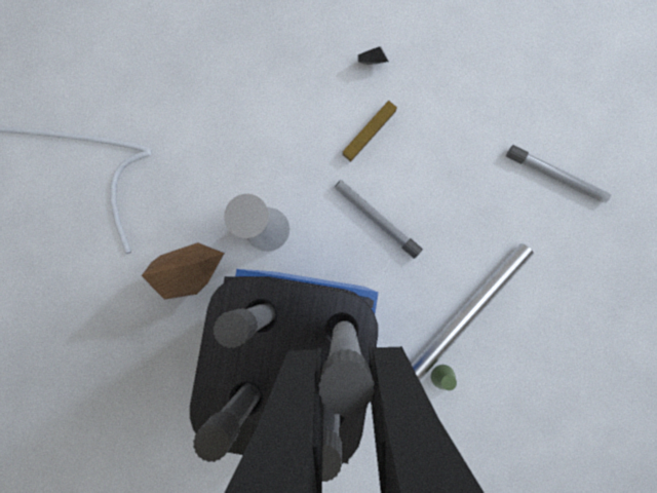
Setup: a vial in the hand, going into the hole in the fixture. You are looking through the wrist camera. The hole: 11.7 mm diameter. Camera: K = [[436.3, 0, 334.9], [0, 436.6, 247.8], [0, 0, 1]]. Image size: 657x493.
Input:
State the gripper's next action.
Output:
It's lined up and straight, so push it straight in.
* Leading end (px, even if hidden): (344, 332)
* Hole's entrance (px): (342, 329)
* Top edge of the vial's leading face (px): (344, 322)
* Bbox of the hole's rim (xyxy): [327, 314, 356, 344]
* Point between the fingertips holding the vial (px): (345, 369)
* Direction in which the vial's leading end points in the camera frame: [0.02, 0.06, 1.00]
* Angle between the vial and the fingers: 29 degrees
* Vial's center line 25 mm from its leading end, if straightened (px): (344, 342)
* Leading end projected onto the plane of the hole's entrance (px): (344, 330)
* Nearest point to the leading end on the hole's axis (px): (342, 331)
